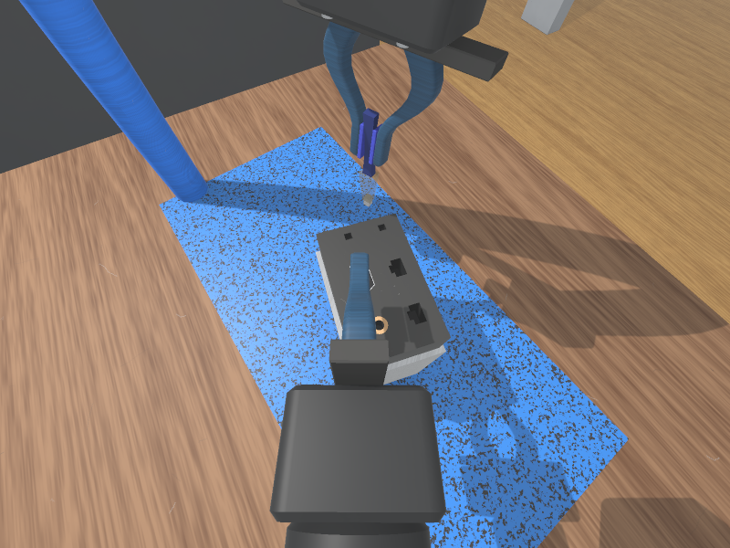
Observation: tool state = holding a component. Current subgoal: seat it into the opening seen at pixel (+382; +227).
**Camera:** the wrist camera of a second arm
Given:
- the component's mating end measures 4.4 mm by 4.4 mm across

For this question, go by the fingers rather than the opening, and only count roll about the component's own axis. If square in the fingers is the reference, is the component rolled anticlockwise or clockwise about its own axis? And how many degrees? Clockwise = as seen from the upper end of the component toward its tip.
Unclear from this view: somewhere between 6.0 deg clockwise and 38.0 deg anticlockwise. I'd look again from closer, or from another side.

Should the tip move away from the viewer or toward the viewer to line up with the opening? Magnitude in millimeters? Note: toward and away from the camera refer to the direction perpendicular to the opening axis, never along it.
17.2 mm toward

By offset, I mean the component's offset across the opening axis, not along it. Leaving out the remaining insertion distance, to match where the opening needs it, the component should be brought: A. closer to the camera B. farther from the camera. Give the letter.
A

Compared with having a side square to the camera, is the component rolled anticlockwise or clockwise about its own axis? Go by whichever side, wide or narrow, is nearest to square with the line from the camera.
clockwise

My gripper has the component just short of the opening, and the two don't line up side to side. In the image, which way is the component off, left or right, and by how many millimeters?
Left, 10.9 mm

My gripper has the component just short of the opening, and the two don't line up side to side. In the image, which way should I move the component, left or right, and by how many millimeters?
Right, 10.9 mm
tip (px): [367, 203]
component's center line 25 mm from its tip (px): [368, 177]
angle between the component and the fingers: 9.3 deg
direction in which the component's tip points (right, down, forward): [0.00, 0.44, 0.90]
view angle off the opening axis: 34.7 deg
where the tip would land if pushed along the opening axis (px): [367, 206]
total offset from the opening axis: 20.4 mm
